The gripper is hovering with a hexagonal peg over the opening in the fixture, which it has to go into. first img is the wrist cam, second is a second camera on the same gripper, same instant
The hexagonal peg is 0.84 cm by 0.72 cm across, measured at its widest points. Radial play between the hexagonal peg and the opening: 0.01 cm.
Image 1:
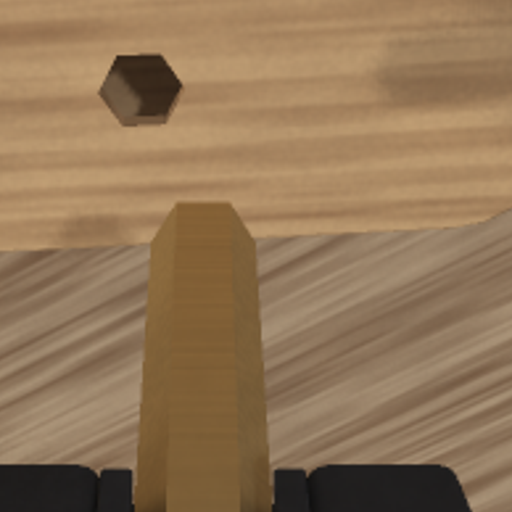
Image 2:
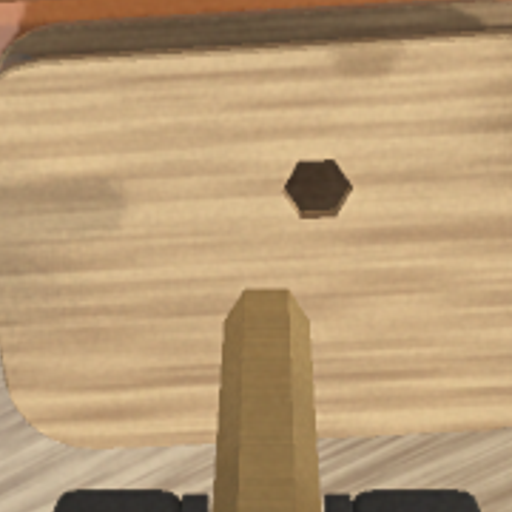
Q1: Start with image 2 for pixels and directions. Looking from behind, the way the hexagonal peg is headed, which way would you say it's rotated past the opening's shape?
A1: Clockwise.
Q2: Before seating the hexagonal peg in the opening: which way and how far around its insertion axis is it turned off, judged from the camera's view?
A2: clockwise 3°
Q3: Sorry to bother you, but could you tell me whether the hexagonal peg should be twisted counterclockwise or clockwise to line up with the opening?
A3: Counterclockwise
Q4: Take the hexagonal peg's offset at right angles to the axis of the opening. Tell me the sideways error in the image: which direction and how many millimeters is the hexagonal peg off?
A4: Left, 6.1 mm
